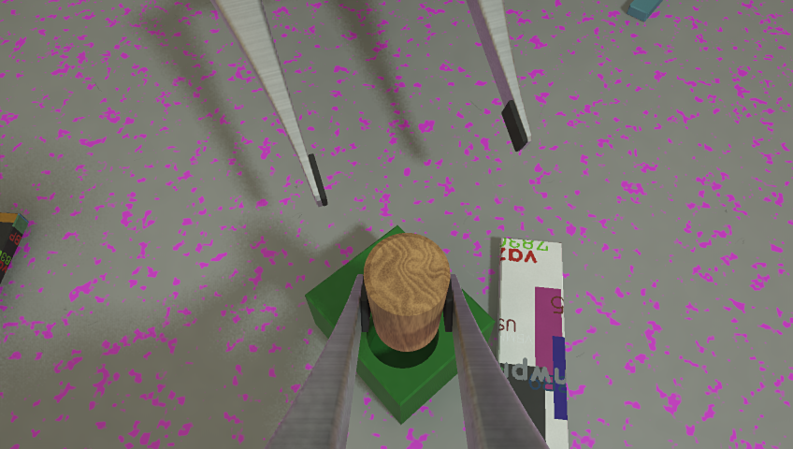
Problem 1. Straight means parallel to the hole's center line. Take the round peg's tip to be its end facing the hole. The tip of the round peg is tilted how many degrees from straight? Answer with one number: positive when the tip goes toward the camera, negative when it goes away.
-9°
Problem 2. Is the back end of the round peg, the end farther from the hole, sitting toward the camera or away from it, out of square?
Toward the camera
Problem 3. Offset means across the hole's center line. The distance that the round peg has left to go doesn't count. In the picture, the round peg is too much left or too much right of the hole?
Too much right
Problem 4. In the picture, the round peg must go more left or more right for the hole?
More left
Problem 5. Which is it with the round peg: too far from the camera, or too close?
Too close to the camera, 3 mm.
